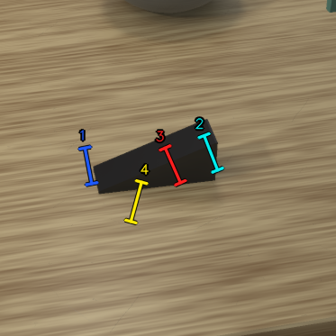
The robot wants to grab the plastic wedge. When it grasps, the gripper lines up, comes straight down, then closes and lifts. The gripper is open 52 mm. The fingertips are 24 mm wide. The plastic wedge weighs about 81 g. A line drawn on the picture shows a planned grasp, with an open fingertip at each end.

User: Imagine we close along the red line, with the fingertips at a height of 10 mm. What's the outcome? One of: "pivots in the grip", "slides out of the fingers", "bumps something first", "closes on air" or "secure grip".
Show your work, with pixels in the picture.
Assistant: Open fingertips: (165, 147) and (180, 182)
Way in: clear.
The fingers overlap it by 25 mm from their tips.
Width at the pads: 36 mm
Once gripped, the pads press on it head-on.
Weight: about 81 g
Center of mass: (170, 160), 2 mm horizontally from the middle of where it's gripped
The pads can hold that.
Answer: secure grip
